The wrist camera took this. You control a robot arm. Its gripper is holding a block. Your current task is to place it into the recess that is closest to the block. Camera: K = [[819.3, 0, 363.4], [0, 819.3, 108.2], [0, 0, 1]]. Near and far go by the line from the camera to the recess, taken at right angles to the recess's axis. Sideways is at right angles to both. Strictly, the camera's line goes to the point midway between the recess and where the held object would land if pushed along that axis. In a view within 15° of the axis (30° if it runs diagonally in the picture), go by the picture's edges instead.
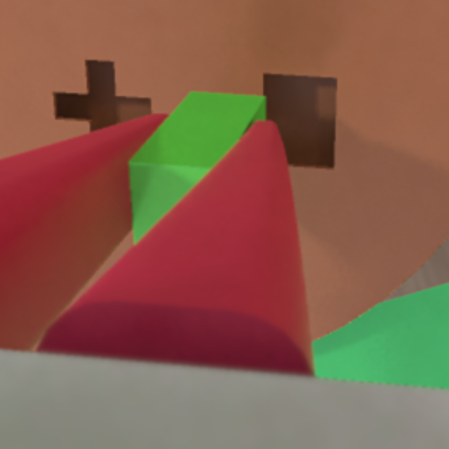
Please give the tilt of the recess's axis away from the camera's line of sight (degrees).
21 deg

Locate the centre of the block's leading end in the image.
[229, 140]

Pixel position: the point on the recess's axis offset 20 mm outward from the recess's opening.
[284, 152]

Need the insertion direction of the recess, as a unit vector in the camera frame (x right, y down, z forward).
[0.09, -0.31, 0.95]

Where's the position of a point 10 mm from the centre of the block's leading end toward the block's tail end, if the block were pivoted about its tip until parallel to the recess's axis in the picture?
[217, 157]

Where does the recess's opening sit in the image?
[299, 122]

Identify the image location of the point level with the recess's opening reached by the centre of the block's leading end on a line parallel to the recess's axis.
[244, 118]

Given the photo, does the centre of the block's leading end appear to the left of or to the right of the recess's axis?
left

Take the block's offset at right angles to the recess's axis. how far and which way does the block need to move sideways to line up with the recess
11.4 mm right

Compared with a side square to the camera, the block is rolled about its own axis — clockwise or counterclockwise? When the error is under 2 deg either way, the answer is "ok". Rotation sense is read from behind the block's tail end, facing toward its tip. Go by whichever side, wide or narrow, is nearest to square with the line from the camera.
counterclockwise

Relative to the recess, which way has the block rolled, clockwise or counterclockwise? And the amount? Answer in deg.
0 deg

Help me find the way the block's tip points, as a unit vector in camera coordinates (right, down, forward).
[0.09, -0.34, 0.94]
